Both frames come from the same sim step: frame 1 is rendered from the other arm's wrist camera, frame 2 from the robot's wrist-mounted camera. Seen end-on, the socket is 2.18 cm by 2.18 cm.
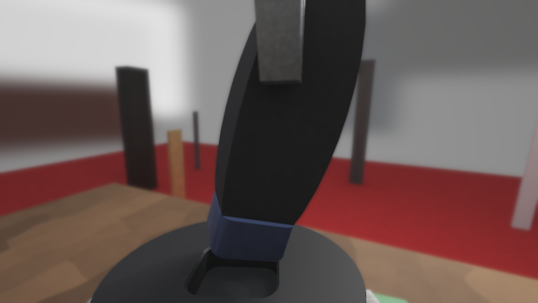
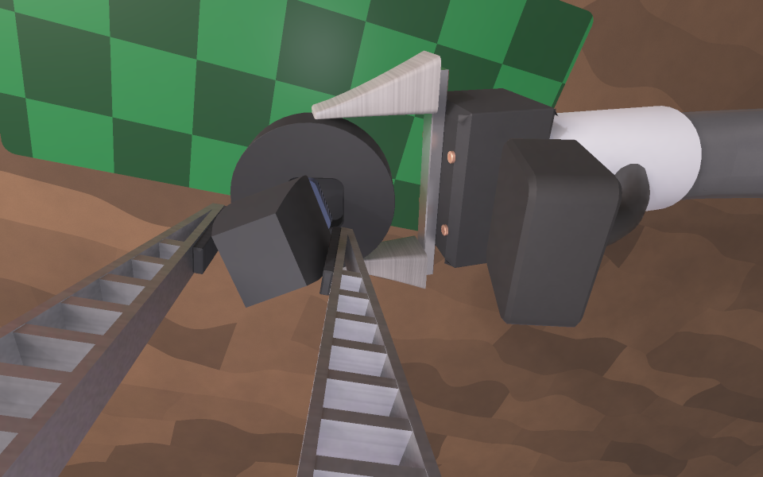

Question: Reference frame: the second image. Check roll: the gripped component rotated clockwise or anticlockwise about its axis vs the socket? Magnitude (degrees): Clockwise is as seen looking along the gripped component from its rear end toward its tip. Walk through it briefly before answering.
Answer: Across its tip, its midline runs from (291, 185) to (310, 230)
Matched to the socket, that would run from (300, 183) to (301, 231)
So it's rolled about 21° anticlockwise
Answer: Anticlockwise, 21 degrees
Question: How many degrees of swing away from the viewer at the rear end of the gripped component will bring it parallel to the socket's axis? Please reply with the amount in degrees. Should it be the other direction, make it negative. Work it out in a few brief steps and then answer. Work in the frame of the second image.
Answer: Tip at (301, 208)
50 mm back along its center line: (277, 239)
If it were straight, that would be at (279, 284)
The difference has a component of 39.1 px toward the viewer
At about 2.91 px/mm, that's 39.1 / 2.91 = 13.4 mm
Its rear end leans asin(13.4 / 50) = 16° that way, so its tip points away from the viewer
Answer: 16
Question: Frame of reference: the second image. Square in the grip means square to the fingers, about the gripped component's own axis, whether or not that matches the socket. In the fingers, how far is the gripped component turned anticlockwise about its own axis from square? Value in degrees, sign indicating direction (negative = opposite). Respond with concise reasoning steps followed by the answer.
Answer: Across its tip, its midline runs from (291, 185) to (310, 230)
Square in the fingers, that would run from (305, 184) to (297, 231)
So it's rolled about 31° anticlockwise
Answer: 31
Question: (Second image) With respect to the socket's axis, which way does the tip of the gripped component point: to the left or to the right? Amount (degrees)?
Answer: Right, 4 degrees
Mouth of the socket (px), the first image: (236, 266)
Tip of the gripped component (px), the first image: (242, 239)
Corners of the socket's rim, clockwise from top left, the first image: (209, 244), (277, 246), (276, 296), (181, 292)
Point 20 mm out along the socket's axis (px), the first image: (236, 195)
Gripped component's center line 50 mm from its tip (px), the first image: (293, 68)
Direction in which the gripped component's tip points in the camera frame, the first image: [-0.29, 0.95, 0.13]
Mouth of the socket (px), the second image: (315, 204)
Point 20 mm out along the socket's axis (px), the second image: (310, 227)
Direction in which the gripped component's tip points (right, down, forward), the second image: [-0.06, -0.25, 0.97]
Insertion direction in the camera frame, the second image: [-0.05, -0.50, 0.86]
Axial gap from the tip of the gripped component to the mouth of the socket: 5.2 mm
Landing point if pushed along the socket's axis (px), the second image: (302, 202)
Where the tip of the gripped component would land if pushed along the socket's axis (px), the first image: (242, 255)
